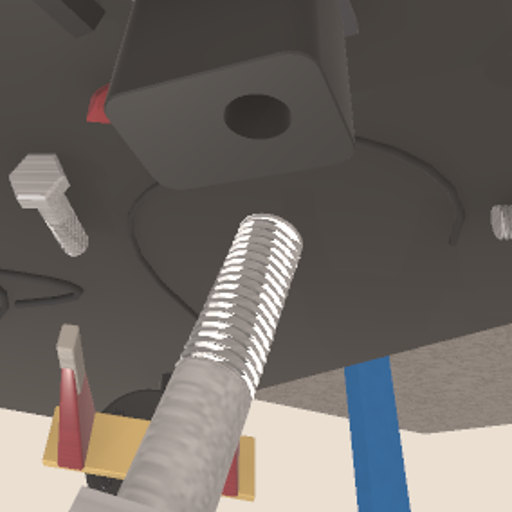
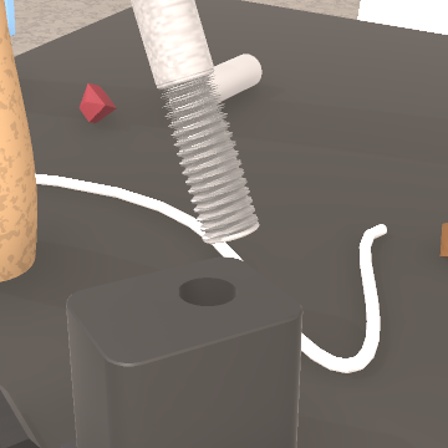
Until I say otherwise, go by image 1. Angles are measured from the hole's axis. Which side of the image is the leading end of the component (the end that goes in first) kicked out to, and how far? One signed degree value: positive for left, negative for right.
-15°
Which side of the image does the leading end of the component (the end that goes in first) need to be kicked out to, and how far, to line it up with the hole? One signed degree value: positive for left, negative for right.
15°
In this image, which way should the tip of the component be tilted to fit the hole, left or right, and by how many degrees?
Left, 15 degrees
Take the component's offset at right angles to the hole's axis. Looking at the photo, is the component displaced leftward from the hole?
No
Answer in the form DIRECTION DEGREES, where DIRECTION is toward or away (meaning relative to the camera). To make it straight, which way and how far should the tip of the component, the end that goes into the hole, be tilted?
toward 13
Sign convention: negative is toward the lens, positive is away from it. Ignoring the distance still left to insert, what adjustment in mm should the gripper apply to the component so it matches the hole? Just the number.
-15.6
